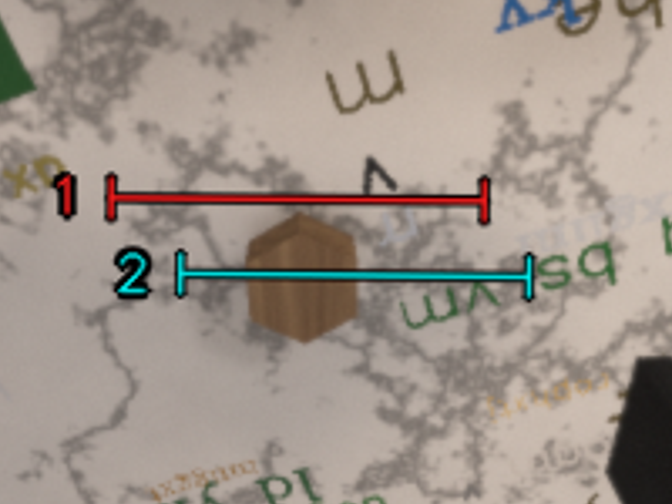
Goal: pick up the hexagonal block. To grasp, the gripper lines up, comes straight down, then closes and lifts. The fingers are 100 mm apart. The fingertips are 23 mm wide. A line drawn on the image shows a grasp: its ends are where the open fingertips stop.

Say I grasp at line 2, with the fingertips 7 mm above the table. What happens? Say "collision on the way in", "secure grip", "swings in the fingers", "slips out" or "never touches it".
secure grip
